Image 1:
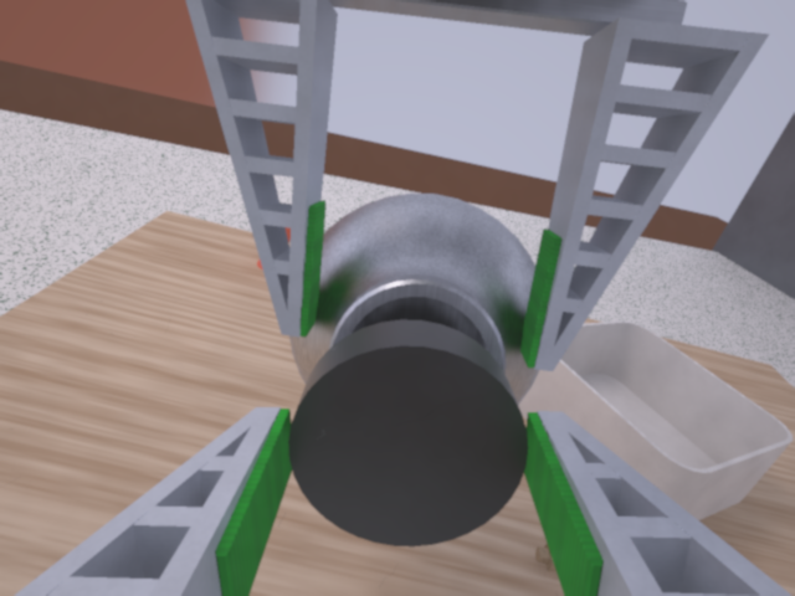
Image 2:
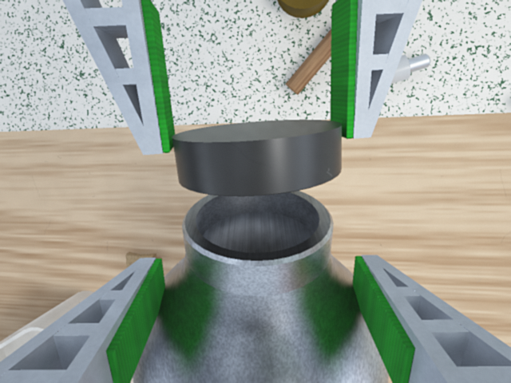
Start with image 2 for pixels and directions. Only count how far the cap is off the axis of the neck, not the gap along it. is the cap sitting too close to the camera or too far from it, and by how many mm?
too far from the camera, 7.8 mm
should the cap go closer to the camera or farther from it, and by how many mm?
closer to the camera, 7.8 mm
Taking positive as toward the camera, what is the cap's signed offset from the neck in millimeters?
-7.8 mm
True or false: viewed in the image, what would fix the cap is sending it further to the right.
False
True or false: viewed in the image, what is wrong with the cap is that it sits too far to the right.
True
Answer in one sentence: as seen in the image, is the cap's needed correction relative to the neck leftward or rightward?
Its needed correction is leftward.
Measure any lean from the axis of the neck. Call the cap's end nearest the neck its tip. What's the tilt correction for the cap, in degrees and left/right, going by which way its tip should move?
3.2° left
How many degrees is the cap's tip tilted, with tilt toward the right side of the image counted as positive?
3.2°
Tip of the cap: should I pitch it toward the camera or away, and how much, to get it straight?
Away, 9.3°
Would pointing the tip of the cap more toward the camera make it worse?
Yes
